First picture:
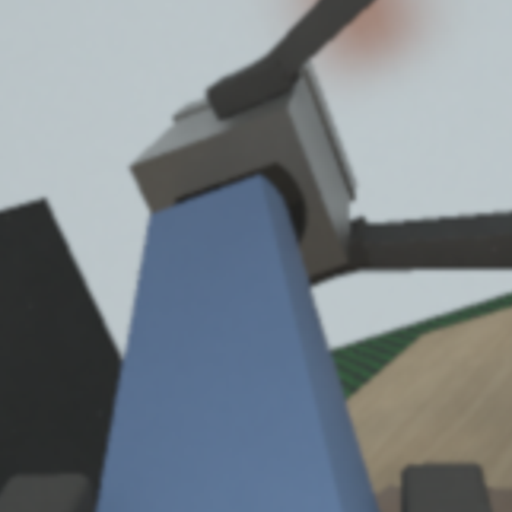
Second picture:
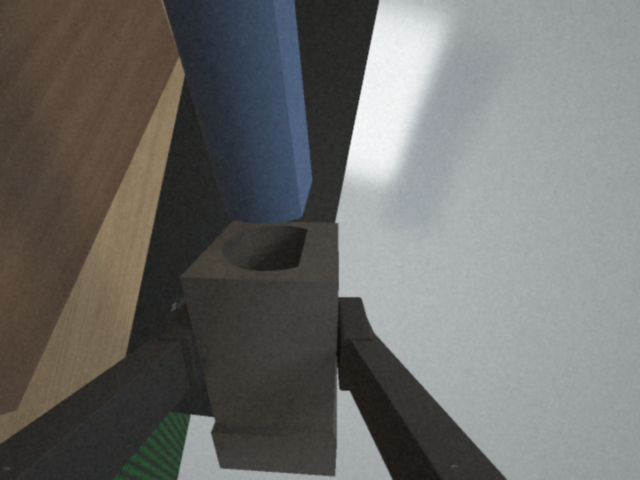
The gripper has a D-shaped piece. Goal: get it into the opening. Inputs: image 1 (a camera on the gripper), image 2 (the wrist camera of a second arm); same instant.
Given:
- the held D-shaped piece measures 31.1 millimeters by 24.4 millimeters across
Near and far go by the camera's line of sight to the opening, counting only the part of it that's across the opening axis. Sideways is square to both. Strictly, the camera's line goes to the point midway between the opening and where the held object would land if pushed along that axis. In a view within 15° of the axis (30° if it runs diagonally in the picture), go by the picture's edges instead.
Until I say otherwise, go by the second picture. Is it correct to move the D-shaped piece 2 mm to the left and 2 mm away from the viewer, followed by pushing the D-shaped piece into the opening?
Not yet. That move goes the wrong way. Tilt the D-shaped piece's back end 6.2° to the right and 7.3° away from the viewer, pivoting on its tip. Move the D-shaped piece 2 mm to the left and 2 mm toward the viewer. Then slide it straight in.
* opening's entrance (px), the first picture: (240, 215)
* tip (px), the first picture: (219, 231)
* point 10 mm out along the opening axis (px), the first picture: (235, 227)
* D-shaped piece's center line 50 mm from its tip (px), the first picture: (225, 323)
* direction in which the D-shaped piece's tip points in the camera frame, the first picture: [-0.18, -0.36, 0.91]
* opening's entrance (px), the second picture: (274, 244)
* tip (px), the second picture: (278, 197)
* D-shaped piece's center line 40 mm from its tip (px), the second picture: (248, 29)
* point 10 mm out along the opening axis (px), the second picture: (272, 214)
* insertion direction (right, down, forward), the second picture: [-0.01, 0.91, 0.42]
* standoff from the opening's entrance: 15 mm
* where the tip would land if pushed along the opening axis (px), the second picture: (280, 241)
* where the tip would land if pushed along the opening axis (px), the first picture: (228, 213)
